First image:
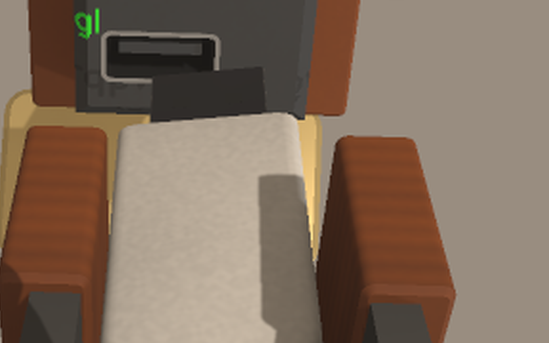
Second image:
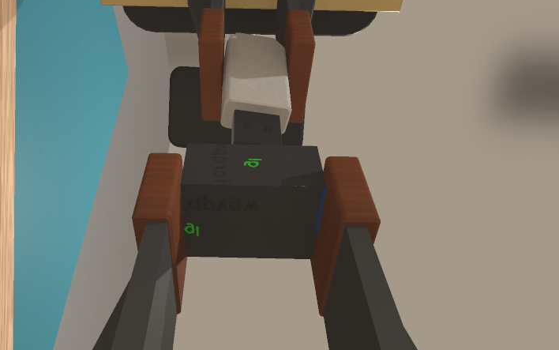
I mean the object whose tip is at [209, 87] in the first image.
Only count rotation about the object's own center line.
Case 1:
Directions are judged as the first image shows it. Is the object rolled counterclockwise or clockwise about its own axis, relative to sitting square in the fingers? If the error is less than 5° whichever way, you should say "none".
counterclockwise
